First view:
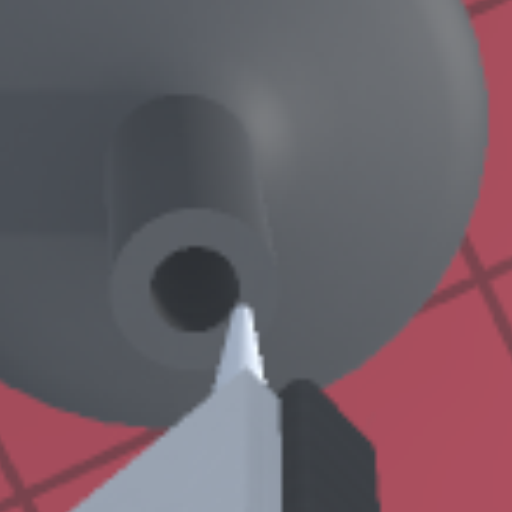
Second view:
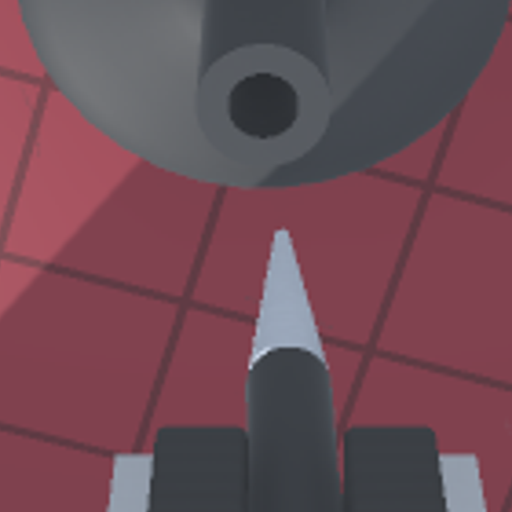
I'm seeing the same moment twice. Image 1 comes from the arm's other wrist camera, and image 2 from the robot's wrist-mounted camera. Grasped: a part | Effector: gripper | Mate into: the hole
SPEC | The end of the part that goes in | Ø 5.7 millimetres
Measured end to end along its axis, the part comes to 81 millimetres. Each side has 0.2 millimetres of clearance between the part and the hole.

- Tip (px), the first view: (242, 314)
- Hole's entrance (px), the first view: (194, 289)
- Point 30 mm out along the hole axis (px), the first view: (218, 489)
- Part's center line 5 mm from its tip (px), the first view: (241, 349)
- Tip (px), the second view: (281, 235)
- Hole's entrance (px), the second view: (263, 106)
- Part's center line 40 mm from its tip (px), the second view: (294, 503)
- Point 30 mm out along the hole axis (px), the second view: (262, 285)
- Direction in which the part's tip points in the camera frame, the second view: [-0.01, -0.26, 0.97]
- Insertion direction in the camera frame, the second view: [0.00, -0.34, 0.94]
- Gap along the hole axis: 0.0145 m
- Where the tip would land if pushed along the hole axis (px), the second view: (281, 153)
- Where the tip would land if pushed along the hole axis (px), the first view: (228, 230)
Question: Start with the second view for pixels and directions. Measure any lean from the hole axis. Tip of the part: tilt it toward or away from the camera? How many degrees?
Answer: Toward, 5°
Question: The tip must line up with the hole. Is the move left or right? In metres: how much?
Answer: Left, 0.0015 m
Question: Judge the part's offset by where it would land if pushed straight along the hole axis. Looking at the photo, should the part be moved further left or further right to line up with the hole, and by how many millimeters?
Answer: Further left, 1.5 mm
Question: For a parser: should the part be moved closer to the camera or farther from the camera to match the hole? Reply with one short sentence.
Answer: It should be moved closer to the camera.
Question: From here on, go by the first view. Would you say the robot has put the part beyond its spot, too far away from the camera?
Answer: No
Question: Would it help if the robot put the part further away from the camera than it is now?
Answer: Yes
